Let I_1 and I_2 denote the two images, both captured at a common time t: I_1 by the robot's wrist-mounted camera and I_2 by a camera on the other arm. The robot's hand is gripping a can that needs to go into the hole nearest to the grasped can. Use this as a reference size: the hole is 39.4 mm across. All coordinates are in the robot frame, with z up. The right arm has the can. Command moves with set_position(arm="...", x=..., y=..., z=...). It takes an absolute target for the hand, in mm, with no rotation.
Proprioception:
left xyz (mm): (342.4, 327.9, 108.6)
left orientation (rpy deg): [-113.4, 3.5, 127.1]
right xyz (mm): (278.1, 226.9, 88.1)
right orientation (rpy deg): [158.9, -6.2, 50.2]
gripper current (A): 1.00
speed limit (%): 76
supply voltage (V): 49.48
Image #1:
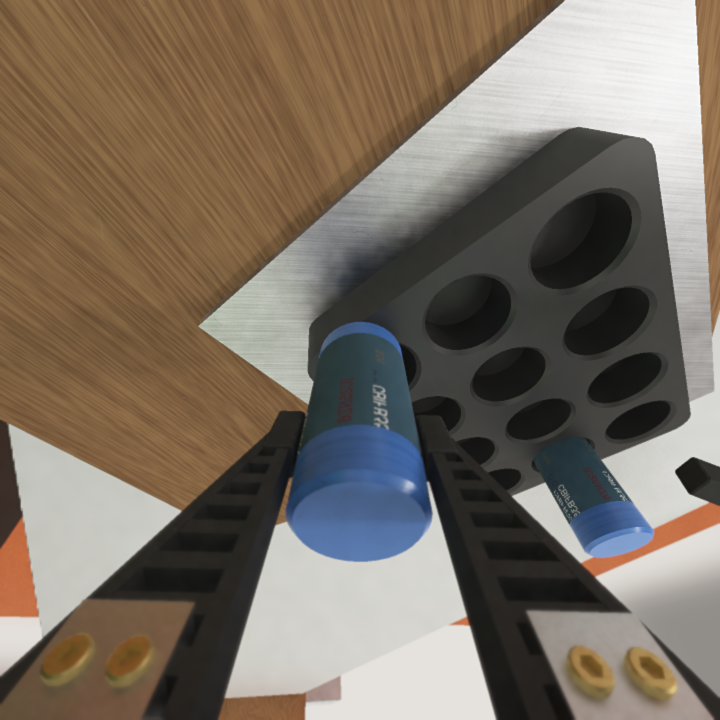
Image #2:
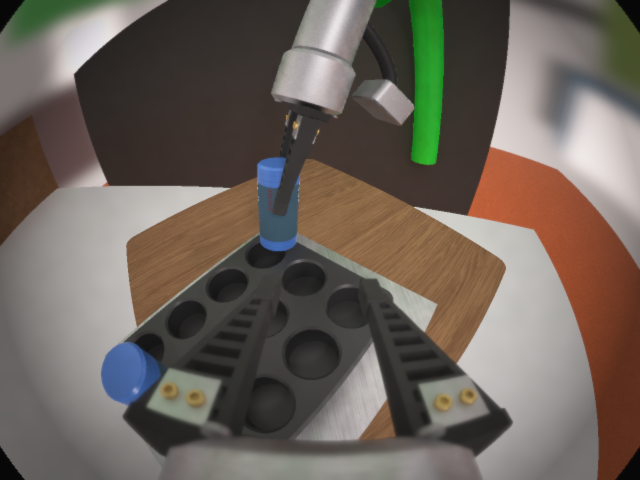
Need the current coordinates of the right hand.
(278.1, 226.9, 88.1)
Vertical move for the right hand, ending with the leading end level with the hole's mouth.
set_position(arm="right", x=278.1, y=226.9, z=85.0)
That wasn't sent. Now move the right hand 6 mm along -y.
set_position(arm="right", x=278.1, y=220.9, z=88.1)
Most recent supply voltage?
49.48 V
